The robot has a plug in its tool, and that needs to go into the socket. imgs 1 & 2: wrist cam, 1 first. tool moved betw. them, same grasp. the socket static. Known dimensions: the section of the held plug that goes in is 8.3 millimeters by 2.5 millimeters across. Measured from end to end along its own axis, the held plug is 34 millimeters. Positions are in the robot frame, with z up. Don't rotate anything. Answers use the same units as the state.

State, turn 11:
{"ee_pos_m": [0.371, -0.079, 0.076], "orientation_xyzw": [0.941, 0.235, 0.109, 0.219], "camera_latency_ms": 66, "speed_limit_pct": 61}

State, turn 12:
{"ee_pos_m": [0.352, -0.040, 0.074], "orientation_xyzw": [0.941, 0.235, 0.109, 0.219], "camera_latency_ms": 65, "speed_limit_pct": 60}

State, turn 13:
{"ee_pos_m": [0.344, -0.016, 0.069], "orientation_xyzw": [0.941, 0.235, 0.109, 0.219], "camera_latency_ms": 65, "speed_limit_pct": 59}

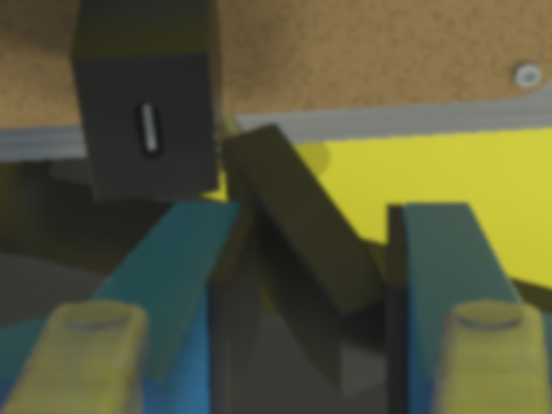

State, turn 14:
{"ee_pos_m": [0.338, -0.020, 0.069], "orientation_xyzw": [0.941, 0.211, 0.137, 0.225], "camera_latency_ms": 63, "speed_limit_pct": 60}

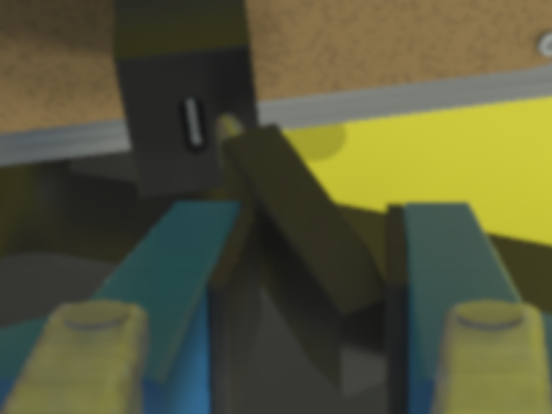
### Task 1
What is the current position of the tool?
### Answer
[0.338, -0.020, 0.069]
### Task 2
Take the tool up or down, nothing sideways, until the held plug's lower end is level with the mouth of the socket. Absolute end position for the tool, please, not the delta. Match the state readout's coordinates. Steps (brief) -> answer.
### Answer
Now at [0.338, -0.020, 0.069]
Move by [0.000, 0.000, -0.004]
x: 0.338 + 0.000 = 0.338
y: -0.020 + 0.000 = -0.020
z: 0.069 - 0.004 = 0.065
=> [0.338, -0.020, 0.065]
